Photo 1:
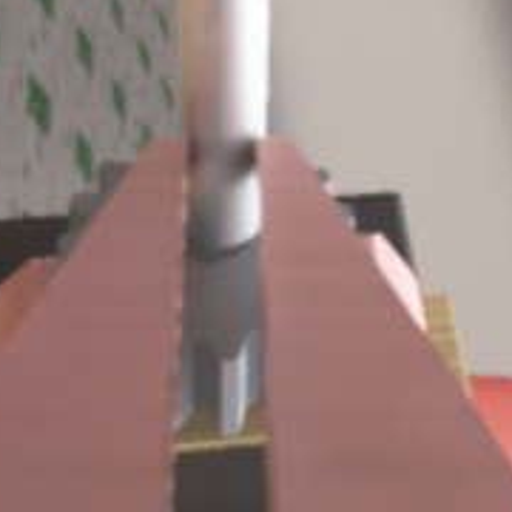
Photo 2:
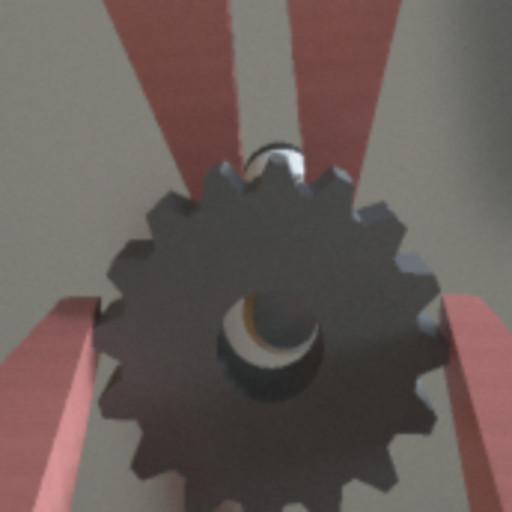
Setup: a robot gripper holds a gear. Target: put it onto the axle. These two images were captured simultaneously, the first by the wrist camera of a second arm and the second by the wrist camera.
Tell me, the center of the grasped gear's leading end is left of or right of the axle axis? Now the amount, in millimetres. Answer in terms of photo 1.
Left, 1.4 mm
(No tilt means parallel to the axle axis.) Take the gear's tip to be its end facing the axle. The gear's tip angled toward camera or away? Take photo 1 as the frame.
away
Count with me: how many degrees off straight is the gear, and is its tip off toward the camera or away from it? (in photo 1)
2.6 degrees, away from the camera.
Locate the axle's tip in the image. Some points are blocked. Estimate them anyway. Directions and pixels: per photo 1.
[221, 219]
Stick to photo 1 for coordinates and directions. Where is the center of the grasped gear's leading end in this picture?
[208, 226]
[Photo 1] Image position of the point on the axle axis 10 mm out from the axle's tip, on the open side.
[221, 284]
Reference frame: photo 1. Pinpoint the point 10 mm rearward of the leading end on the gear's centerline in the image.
[209, 294]
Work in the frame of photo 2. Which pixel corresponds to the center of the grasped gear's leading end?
[271, 317]
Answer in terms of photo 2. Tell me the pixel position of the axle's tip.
[285, 314]
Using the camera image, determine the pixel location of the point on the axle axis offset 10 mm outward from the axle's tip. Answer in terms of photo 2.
[286, 347]
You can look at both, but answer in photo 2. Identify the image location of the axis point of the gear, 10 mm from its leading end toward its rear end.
[270, 345]
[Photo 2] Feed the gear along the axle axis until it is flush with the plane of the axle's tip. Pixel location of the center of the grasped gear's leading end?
[271, 314]
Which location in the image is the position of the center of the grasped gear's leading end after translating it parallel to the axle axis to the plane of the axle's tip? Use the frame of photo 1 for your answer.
[208, 220]
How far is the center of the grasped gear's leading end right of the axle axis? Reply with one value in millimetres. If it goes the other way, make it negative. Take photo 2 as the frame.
-1.4
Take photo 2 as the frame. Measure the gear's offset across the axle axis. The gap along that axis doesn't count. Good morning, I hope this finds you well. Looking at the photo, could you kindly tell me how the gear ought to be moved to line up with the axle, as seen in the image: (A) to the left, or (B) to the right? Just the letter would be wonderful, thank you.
B
